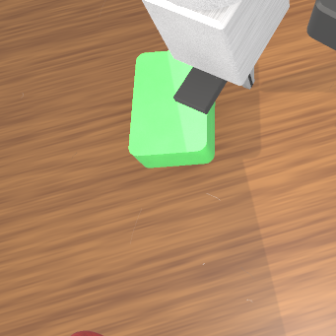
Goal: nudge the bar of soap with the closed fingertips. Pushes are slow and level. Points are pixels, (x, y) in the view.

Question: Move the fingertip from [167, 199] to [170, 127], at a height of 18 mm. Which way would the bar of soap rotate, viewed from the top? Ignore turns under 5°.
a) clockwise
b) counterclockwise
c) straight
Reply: c
